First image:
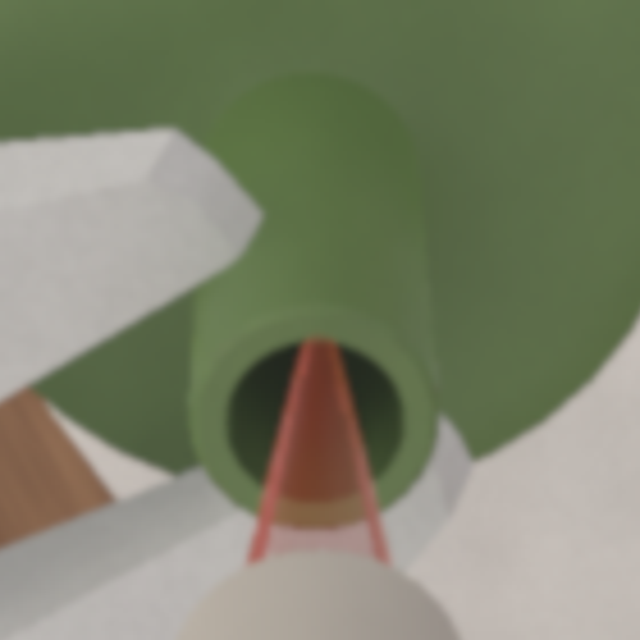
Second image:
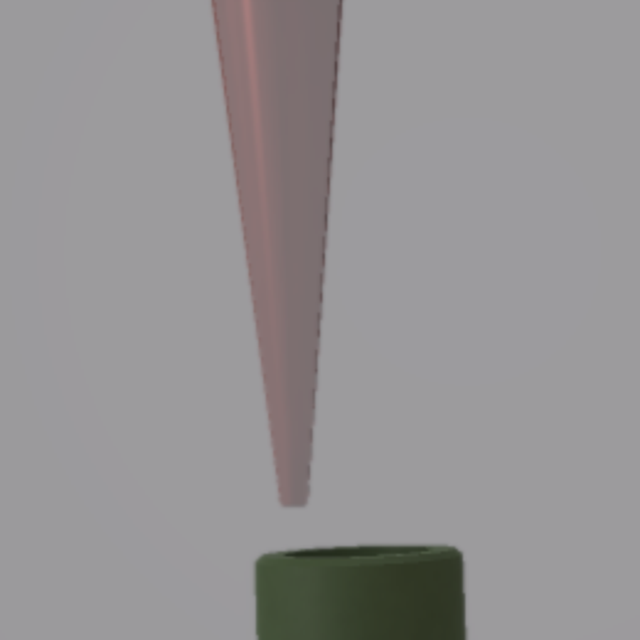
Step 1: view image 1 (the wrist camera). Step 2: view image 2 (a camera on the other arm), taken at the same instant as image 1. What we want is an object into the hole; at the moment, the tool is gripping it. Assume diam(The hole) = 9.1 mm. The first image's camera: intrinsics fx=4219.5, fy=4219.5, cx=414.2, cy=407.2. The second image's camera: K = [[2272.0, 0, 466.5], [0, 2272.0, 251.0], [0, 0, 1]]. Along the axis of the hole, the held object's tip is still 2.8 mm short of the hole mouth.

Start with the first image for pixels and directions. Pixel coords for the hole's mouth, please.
(315, 422)
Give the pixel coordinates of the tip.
(319, 350)
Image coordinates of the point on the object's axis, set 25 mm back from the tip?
(319, 586)
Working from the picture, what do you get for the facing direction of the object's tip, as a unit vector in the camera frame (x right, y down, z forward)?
[-0.02, -0.43, 0.90]
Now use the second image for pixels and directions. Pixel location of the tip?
(294, 505)
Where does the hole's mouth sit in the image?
(358, 551)
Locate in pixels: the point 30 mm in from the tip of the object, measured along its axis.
(278, 27)
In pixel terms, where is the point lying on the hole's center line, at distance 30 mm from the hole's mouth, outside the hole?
(341, 62)
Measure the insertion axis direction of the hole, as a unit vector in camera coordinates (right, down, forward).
[0.04, 1.00, -0.07]
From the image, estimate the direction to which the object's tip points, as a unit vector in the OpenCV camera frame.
[0.04, 1.00, -0.05]
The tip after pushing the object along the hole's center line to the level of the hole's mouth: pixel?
(295, 550)
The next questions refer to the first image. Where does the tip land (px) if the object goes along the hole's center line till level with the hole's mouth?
(319, 327)
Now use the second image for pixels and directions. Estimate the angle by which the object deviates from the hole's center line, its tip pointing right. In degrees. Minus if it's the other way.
0
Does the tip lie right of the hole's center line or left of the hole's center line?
left
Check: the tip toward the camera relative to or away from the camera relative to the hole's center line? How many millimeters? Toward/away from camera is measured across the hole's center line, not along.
away, 3.5 mm
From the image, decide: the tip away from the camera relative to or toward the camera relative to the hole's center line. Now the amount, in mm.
away, 3.5 mm
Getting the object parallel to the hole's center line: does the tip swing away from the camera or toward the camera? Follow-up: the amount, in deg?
toward, 1°
